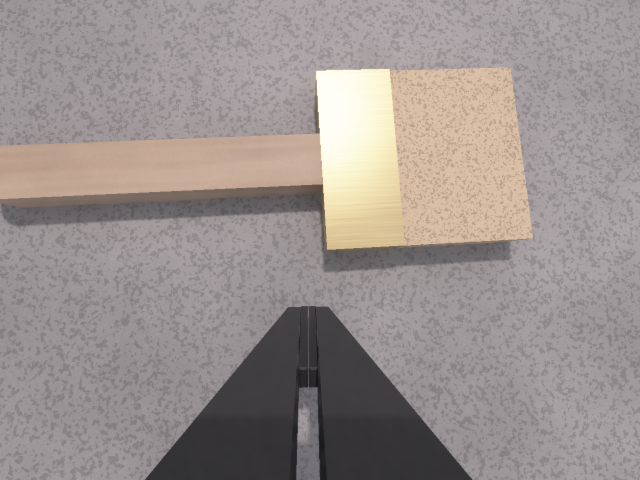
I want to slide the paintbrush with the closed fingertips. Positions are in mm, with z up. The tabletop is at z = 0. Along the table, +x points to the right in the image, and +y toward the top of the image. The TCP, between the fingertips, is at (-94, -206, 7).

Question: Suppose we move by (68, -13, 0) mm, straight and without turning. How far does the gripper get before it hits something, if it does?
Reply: All the way
